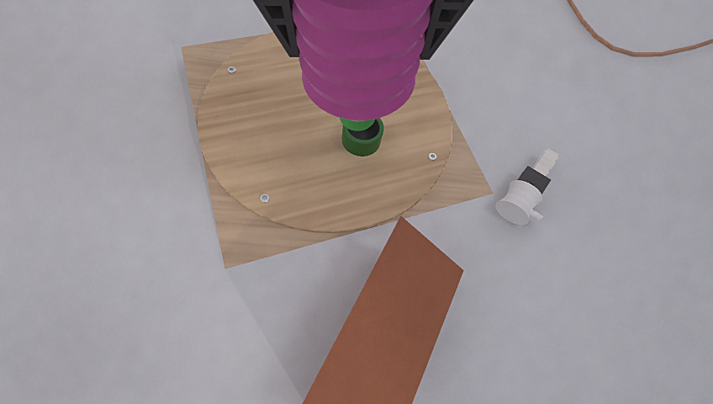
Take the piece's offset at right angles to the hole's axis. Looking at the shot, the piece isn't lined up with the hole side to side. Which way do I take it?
Right

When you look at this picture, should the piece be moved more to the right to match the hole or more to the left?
right

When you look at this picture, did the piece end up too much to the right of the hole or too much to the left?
left

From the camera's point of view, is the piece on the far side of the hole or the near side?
The near side

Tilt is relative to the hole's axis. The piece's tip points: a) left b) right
b

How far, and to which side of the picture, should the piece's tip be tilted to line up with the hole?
4° to the left

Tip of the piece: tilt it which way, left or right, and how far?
4° to the left
